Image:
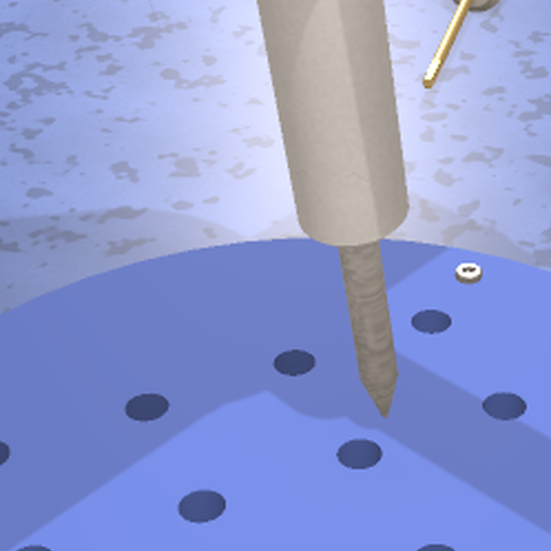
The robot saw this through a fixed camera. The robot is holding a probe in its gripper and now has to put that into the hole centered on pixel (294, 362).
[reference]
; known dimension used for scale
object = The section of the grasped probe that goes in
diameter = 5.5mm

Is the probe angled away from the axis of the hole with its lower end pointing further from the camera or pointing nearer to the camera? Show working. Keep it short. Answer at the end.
If it were straight, the probe would be seen about 50° from end-on
It's seen about 45° from end-on
Its back end leans 50 - 45 = 5° nearer to the camera, so its lower end points further from the camera
Final answer: further
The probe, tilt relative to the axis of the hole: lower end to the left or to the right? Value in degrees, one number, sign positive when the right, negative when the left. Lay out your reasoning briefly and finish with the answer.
Lower end at [385, 416]
50 mm back along its center line: [340, 130]
If it were straight, that would be at [379, 111]
The difference has a component of 40.4 px to the left
At about 8.03 px/mm, that's 40.4 / 8.03 = 5.0 mm
Its back end leans asin(5.0 / 50) = 6° that way, so its lower end points to the right
Final answer: +6
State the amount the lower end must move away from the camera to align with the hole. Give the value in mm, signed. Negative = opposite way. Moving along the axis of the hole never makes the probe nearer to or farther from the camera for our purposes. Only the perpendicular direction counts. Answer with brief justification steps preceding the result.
Lower end at [385, 416], hole at [294, 362]
Gap along the axis ≈ 2.6 mm
Pushed straight in, it lands at [385, 429]
Its miss has a component of 70.5 px nearer to the camera
Scale that way ≈ 4.15 px/mm
Offset = 70.5 / 4.15 = 17.0 mm
Final answer: +17.0
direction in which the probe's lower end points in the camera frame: [0.10, 0.74, 0.66]
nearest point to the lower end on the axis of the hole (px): [293, 349]
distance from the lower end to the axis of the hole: 21.6 mm
